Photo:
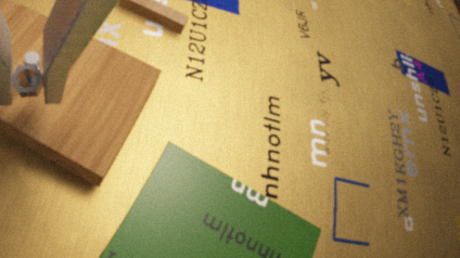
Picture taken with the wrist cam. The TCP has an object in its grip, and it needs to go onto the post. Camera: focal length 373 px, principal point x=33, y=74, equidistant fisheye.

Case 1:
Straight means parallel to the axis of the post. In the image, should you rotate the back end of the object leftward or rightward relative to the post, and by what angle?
Rightward, 6°
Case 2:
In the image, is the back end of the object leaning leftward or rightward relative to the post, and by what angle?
Leftward, 6°
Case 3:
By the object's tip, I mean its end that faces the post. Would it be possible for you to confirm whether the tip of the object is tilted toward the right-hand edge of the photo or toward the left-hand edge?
It is tilted toward the right-hand edge.
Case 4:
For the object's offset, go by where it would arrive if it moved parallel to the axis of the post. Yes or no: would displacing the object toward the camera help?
No
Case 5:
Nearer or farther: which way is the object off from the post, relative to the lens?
Nearer
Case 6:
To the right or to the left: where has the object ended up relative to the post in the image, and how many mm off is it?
To the left, 2 mm
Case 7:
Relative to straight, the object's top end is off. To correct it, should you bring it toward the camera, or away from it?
away
